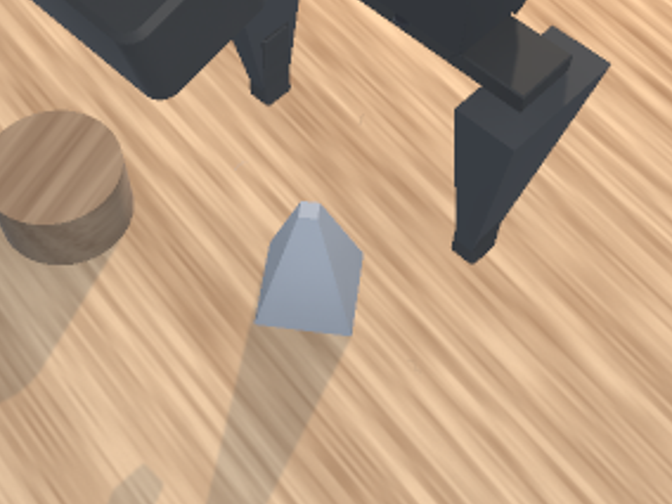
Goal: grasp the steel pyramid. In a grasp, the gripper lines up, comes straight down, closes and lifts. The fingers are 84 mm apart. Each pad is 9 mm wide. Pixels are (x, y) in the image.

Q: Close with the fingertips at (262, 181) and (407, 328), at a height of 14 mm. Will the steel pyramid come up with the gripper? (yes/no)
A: no
